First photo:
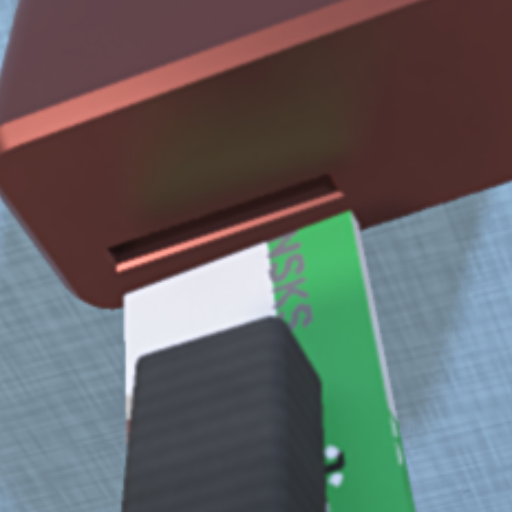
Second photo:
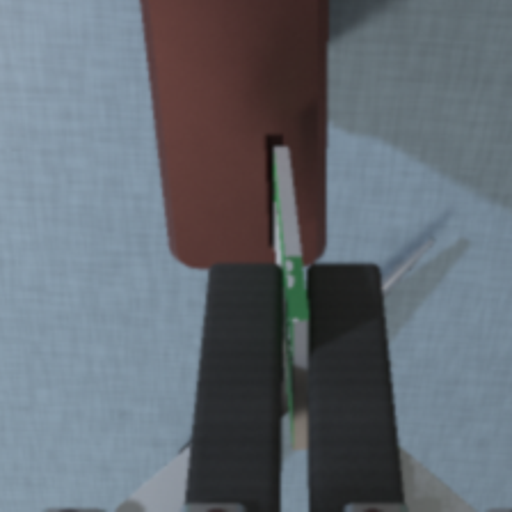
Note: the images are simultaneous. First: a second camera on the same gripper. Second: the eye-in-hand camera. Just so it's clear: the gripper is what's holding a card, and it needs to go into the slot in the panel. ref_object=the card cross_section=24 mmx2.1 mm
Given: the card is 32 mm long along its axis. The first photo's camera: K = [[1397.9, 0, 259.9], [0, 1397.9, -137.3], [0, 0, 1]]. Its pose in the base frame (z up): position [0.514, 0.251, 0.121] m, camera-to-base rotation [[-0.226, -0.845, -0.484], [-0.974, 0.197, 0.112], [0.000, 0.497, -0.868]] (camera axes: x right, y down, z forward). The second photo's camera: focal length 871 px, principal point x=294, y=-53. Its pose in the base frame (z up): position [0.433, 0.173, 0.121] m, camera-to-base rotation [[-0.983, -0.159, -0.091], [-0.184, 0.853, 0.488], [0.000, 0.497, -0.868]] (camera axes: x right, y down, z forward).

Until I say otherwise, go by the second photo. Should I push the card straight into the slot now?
Not yet. Swing the card's back end 5° to the left and 4° away from the viewer, pivoting on its leading end. Move the card 0.09 cm to the left and 0.17 cm away from the viewer. Then slide it straight in.
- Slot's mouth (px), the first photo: x=221, y=222
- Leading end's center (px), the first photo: x=240, y=258
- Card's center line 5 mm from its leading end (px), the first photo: x=244, y=299
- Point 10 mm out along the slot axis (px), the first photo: x=218, y=299
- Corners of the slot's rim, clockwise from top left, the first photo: x=106, y=251, x=328, y=175, x=339, y=194, x=118, y=267
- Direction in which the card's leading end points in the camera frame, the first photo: [-0.09, -0.54, 0.84]
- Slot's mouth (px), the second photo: x=276, y=193
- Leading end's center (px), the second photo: x=281, y=207
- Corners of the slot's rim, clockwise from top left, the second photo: x=266, y=136, x=282, y=136, x=285, y=246, x=270, y=246
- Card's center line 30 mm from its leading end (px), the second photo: x=299, y=374
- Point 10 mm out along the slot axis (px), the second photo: x=275, y=242
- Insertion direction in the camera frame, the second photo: [0.00, -0.50, 0.87]
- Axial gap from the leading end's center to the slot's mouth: 0.46 cm
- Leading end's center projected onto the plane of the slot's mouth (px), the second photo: x=282, y=185
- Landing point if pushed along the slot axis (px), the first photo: x=240, y=224
